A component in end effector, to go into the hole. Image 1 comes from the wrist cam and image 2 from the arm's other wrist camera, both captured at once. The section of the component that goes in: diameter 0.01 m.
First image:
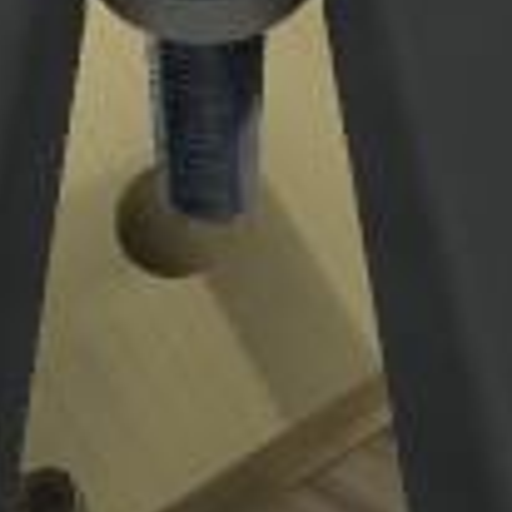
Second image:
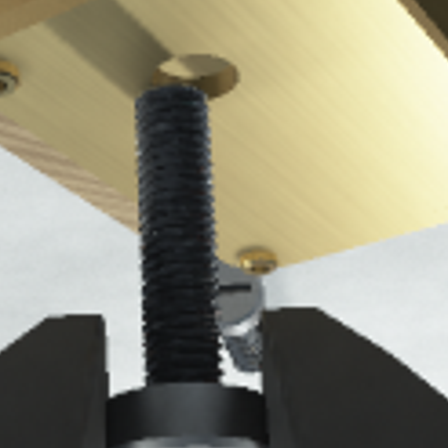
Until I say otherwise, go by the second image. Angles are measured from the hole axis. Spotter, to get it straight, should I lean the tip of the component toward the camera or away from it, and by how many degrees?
Away from the camera, 5°

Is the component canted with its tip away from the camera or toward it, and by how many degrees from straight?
Tip toward the camera, 5°

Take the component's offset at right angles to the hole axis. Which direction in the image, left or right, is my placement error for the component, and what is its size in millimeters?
Left, 3.2 mm

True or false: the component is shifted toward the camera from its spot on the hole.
False

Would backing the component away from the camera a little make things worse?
Yes
